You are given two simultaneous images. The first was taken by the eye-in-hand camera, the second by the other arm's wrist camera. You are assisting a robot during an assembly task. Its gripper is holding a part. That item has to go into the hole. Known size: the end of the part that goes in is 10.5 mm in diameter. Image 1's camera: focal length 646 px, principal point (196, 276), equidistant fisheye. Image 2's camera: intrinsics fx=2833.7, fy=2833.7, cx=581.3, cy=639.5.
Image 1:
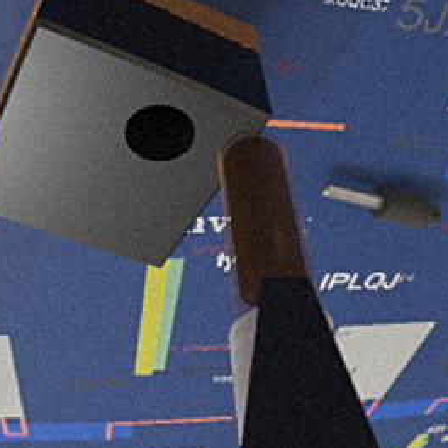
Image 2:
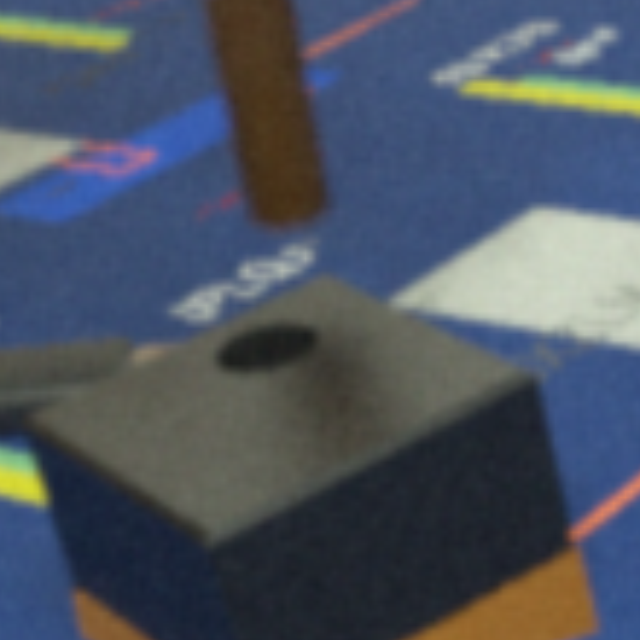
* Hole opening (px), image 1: (159, 133)
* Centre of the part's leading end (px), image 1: (251, 153)
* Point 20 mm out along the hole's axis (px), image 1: (158, 216)
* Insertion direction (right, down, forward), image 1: [-0.03, -0.75, 0.66]
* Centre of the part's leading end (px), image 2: (291, 216)
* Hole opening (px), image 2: (267, 347)
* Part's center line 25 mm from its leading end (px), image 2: (249, 7)
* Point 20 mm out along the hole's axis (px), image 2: (222, 184)
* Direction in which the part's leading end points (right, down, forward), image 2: [0.13, 0.83, 0.54]
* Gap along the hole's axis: 9.0 mm
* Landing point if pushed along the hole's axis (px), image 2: (310, 286)
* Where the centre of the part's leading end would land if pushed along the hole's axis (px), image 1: (246, 120)
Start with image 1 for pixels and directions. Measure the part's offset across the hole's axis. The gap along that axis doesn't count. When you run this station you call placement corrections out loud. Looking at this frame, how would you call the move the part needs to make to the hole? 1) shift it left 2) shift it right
1
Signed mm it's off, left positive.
-14.4 mm
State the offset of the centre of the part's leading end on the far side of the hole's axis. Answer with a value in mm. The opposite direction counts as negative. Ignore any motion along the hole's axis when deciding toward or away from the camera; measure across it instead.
-1.6
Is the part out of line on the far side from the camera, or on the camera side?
On the camera side, 1.6 mm.
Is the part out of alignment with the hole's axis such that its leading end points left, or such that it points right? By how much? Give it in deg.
Left, 1 degree
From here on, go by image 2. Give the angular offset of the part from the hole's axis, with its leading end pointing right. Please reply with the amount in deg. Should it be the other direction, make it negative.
-3
